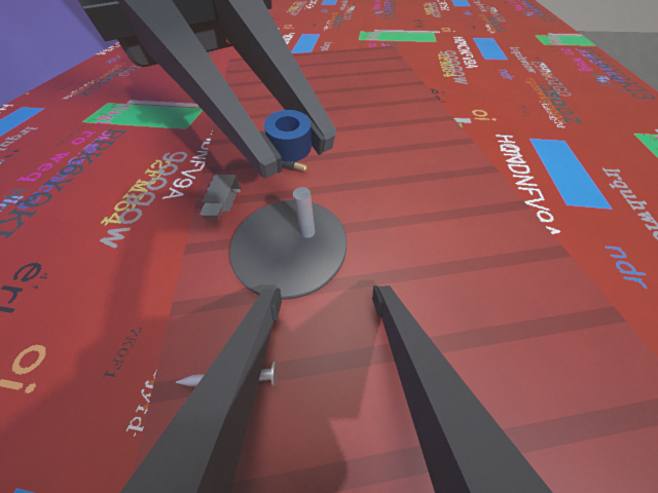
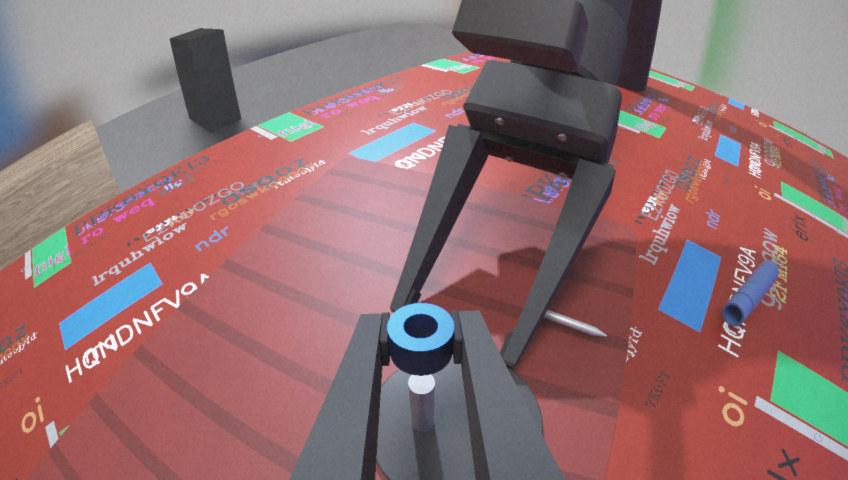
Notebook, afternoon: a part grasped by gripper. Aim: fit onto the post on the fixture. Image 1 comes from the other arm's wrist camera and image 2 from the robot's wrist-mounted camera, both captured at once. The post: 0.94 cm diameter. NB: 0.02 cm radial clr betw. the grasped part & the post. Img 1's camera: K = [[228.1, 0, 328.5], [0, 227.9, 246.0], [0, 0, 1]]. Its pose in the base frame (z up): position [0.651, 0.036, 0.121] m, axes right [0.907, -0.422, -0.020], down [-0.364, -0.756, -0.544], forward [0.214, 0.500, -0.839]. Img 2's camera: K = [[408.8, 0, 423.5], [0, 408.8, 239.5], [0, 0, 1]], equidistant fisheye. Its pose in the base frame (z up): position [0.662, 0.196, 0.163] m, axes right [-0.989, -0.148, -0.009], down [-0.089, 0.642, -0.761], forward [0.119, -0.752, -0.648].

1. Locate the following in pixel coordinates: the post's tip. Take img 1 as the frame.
(301, 193)
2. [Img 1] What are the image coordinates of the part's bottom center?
(290, 147)
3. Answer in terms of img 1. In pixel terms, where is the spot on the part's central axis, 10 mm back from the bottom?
(287, 126)
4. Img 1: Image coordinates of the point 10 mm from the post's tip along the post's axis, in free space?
(299, 178)
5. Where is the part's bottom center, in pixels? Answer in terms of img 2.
(421, 351)
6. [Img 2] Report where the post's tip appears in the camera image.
(421, 382)
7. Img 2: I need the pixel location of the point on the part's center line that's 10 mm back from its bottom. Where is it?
(420, 329)
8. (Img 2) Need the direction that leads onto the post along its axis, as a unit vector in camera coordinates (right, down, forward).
[0.01, 0.76, 0.65]
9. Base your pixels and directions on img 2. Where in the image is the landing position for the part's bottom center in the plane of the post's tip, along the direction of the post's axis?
(422, 391)
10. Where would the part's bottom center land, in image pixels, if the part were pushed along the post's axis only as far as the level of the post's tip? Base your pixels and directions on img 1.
(297, 189)
